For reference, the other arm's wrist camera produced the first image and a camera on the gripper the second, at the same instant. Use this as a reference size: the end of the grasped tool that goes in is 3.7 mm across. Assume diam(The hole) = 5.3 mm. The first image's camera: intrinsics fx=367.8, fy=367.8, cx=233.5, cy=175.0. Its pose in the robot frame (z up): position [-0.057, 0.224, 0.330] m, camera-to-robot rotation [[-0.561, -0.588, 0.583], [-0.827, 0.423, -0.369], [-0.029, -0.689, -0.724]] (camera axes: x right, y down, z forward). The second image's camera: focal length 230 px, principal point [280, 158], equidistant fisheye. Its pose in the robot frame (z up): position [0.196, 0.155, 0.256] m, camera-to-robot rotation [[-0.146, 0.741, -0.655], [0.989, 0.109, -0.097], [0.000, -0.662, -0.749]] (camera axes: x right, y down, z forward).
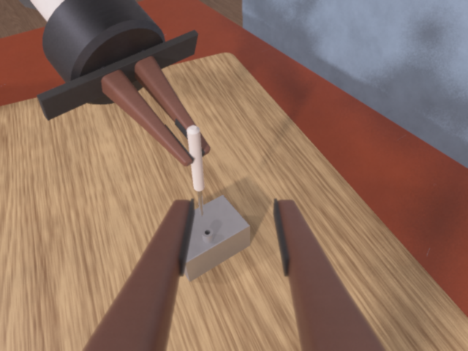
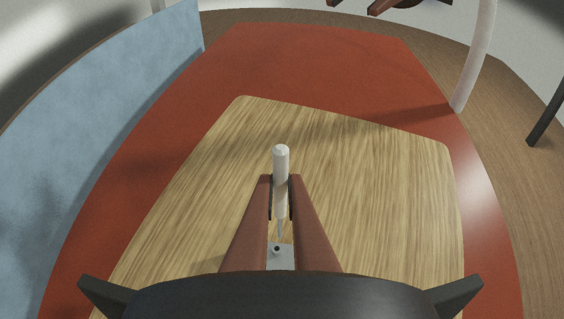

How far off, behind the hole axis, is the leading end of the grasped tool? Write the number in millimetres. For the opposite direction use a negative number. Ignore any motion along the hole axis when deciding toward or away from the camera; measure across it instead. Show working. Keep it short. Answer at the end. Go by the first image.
The first image: lower end at [202, 216], hole at [207, 232]
The second image: lower end at [279, 238], hole at [276, 248]
Let g be the gap along the axis, d the offset away from the first image's camera, and s the offset to the right in the first image
s ≈ -2.7 mm
In the first image it looks 14.2 mm out along the axis: 0.58 g + 0.82 d + 0.01 s = 14.2
In the second image it looks 8.3 mm out along the axis: 0.33 g - 0.77 d + 0.55 s = 8.3
Solving: g = 26.5 mm, d = -1.4 mm
Answer: -1.4
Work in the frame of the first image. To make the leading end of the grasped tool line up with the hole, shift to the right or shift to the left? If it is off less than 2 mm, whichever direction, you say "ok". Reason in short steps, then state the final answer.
Lower end at [202, 216], hole at [207, 232]
Gap along the axis ≈ 26.5 mm
Pushed straight in, it lands at [204, 233]
Its miss has a component of 2.9 px to the left
Scale that way ≈ 1.08 px/mm
Offset = 2.9 / 1.08 = 2.7 mm
Answer: right
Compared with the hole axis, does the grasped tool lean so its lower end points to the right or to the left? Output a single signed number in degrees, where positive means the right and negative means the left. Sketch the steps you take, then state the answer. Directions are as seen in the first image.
Lower end at [202, 216]
50 mm back along its center line: [198, 179]
If it were straight, that would be at [196, 177]
The difference has a component of 1.8 px to the right
At about 1.3 px/mm, that's 1.8 / 1.3 = 1.4 mm
Its top leans asin(1.4 / 50) = 2° that way, so its lower end points to the left
Answer: -2
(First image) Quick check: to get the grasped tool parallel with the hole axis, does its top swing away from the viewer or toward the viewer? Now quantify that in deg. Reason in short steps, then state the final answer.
Lower end at [202, 216]
50 mm back along its center line: [198, 179]
If it were straight, that would be at [196, 177]
The difference has a component of 2.5 px toward the viewer
At about 0.93 px/mm, that's 2.5 / 0.93 = 2.7 mm
Its top leans asin(2.7 / 50) = 3° that way, so its lower end points away from the viewer
Answer: 3° away
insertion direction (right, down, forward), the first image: [0.03, 0.69, 0.72]
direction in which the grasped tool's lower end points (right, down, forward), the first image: [-0.01, 0.65, 0.76]
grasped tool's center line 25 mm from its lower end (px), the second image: [280, 224]
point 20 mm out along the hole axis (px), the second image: [276, 241]
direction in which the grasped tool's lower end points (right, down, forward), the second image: [0.00, 0.71, 0.71]
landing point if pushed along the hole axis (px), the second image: [280, 248]
